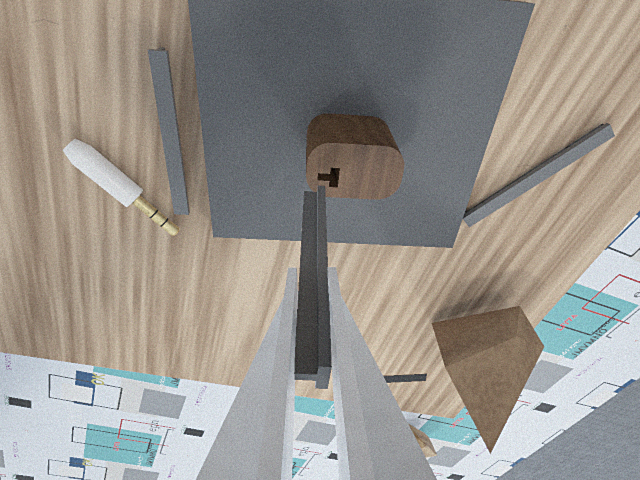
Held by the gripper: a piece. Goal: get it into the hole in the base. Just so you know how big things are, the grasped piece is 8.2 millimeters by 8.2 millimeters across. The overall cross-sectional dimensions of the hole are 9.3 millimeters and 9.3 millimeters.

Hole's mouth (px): (328, 177)
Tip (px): (313, 194)
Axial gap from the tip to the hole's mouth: 0.0167 m
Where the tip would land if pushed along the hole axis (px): (313, 175)
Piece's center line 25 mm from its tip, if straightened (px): (314, 228)
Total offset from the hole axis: 0.0066 m
